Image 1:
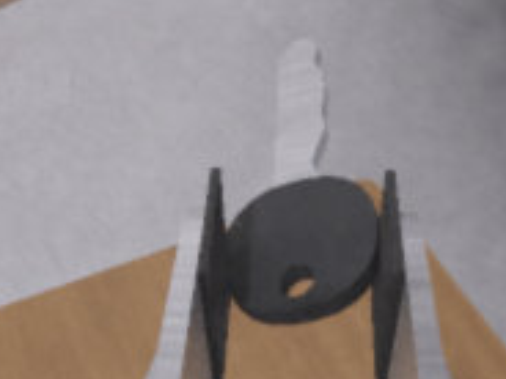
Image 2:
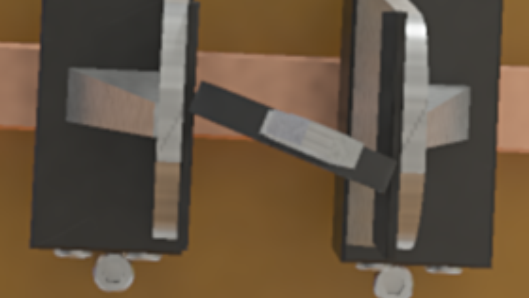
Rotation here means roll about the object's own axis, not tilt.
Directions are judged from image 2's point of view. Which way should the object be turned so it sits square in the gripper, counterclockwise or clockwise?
Counterclockwise
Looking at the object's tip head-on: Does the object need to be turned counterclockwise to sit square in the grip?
Yes
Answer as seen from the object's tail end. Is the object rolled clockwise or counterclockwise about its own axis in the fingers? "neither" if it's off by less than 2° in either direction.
Counterclockwise
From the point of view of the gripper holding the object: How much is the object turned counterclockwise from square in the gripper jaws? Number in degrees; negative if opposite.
20
